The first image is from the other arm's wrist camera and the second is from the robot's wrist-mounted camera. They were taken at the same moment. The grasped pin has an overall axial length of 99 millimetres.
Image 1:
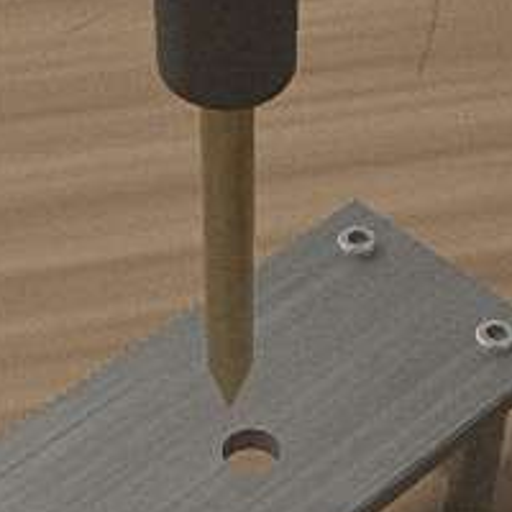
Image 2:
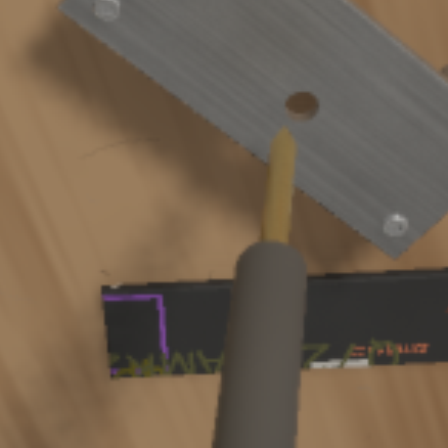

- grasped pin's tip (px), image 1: [229, 403]
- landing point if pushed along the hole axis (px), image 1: [229, 477]
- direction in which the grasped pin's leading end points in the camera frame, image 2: [0.12, -0.58, 0.81]

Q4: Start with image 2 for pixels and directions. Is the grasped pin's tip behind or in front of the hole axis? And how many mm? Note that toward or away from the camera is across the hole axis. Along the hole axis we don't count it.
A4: in front, 2.2 mm

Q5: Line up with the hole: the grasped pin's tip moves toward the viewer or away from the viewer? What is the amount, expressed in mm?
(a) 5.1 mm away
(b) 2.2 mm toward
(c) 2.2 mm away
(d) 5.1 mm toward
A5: c

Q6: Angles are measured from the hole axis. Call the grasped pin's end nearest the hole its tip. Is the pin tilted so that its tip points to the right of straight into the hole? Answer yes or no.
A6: yes
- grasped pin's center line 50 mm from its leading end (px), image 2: [266, 319]

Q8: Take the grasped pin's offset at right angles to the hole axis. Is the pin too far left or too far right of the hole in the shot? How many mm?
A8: Left, 3.0 mm
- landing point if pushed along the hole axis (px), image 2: [281, 97]
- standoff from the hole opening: 9.7 mm
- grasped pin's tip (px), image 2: [285, 127]
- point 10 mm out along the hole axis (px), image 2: [306, 137]
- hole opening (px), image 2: [301, 106]
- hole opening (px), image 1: [251, 451]
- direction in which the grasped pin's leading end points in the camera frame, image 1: [-0.03, 0.50, 0.87]

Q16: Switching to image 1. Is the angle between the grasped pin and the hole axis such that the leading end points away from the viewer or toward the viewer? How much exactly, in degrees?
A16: away, 6.3°

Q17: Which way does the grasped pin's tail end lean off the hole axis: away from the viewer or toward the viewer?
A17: toward

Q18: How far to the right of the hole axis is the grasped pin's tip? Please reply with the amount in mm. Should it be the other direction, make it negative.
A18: -2.0
